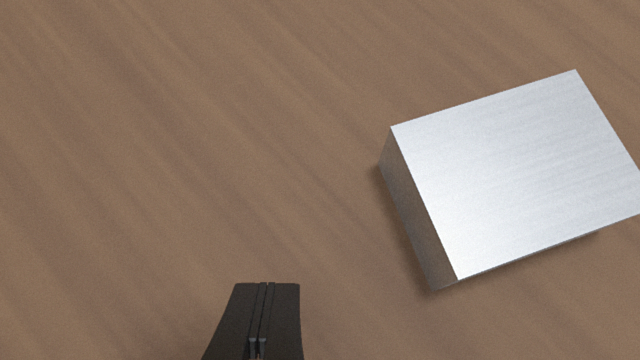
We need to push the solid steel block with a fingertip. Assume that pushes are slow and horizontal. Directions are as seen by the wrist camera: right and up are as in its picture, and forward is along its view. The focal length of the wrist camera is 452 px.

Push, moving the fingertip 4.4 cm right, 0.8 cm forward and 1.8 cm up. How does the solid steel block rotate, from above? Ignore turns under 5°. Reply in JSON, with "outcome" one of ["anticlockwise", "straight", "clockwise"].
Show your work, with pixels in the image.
The push goes from (268, 290) to (455, 205).
In the image, it goes mostly right.
The center of mass is at (502, 181). Projected to the push's height, it's at (498, 185).
The push's line passes through the center of mass.
Pushing right, through the center of mass, slides it with almost no turn.
Answer: {"outcome": "straight"}
